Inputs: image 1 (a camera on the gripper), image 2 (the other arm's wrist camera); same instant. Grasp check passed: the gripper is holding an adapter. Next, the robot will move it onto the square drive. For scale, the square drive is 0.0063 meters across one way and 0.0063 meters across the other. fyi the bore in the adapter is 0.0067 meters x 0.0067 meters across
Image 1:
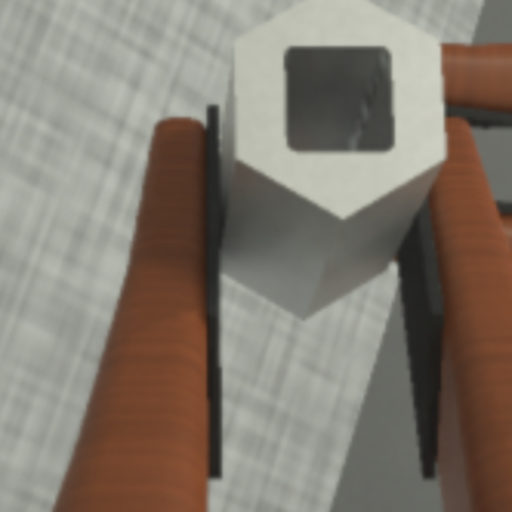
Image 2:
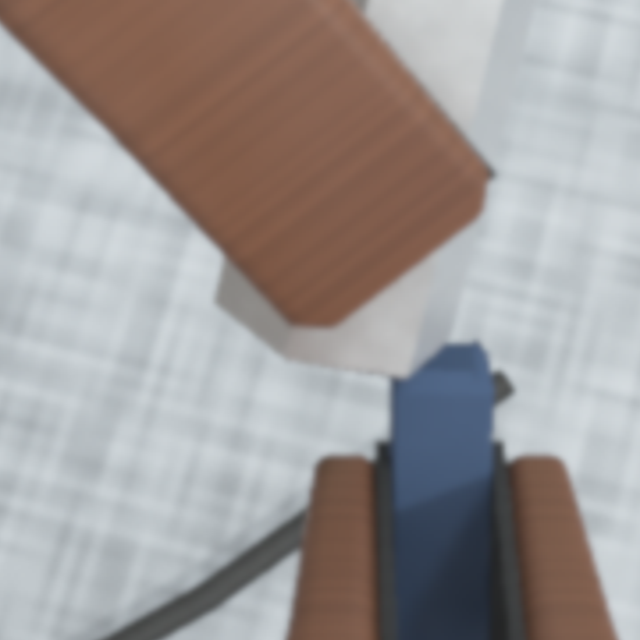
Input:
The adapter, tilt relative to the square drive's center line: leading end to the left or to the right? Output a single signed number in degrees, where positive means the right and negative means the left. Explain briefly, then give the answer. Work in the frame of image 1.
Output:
Leading end at (300, 222)
30 mm back along its center line: (330, 126)
If it were straight, that would be at (316, 227)
The difference has a component of 15.3 px to the right
At about 15.44 px/mm, that's 15.3 / 15.44 = 1.0 mm
Its tail end leans asin(1.0 / 30) = 2° that way, so its leading end points to the left
So: -2

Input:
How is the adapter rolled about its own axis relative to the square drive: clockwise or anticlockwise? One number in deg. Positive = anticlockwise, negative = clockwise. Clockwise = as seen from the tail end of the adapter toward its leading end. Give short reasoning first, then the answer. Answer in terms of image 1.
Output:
Across its leading end, its midline runs from (216, 222) to (384, 222)
Matched to the square drive, that would run from (217, 212) to (383, 232)
So it's rolled about 7° anticlockwise
So: 7

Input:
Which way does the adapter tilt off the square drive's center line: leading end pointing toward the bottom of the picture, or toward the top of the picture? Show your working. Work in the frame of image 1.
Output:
Leading end at (300, 222)
30 mm back along its center line: (330, 126)
If it were straight, that would be at (316, 227)
The difference has a component of 100.7 px toward the top of the picture
At about 15.78 px/mm, that's 100.7 / 15.78 = 6.4 mm
Its tail end leans asin(6.4 / 30) = 12° that way, so its leading end points toward the bottom of the picture
So: Down

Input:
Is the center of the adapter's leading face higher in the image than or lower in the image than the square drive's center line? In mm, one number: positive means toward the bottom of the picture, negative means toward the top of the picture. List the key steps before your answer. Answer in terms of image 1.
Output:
Leading end at (300, 222), square drive at (269, 130)
Gap along the axis ≈ 3.5 mm
Pushed straight on, it lands at (298, 222)
Its miss has a component of 91.8 px toward the bottom of the picture
Scale that way ≈ 12.87 px/mm
Offset = 91.8 / 12.87 = 7.1 mm
So: 7.1
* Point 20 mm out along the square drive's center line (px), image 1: (275, 121)
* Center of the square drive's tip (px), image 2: (440, 356)
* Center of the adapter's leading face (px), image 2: (332, 324)
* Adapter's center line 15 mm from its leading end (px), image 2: (385, 99)
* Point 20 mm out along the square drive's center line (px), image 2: (444, 53)
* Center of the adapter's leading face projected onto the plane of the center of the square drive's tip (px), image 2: (332, 376)

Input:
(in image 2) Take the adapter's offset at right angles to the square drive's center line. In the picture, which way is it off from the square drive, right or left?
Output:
left

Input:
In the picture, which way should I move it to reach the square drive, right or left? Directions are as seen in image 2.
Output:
right

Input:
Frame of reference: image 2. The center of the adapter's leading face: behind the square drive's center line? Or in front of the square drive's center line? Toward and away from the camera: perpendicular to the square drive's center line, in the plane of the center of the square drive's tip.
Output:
In front
